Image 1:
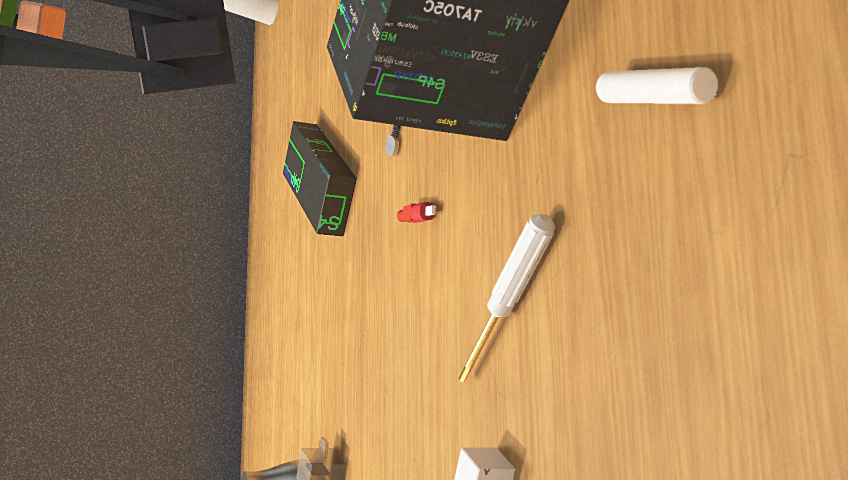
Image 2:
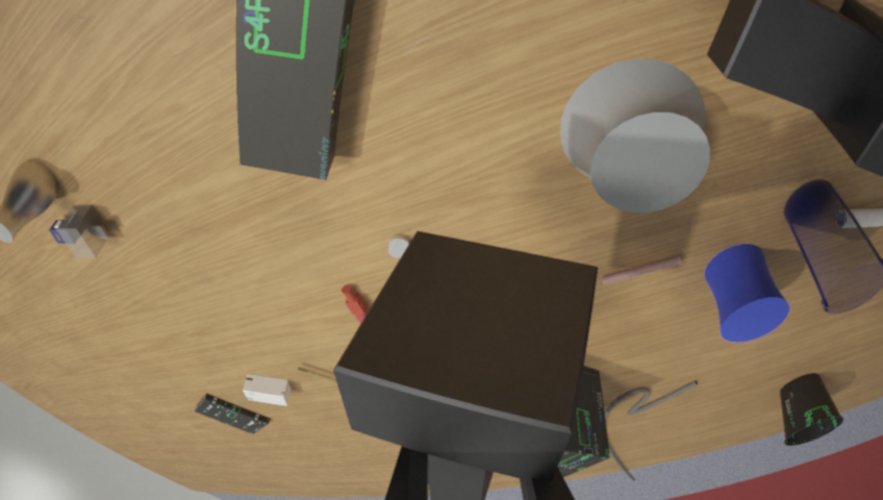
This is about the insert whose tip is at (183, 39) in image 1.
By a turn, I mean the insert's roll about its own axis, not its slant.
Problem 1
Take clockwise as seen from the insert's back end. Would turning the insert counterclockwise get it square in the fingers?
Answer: yes
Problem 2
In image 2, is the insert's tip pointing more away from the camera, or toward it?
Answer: away
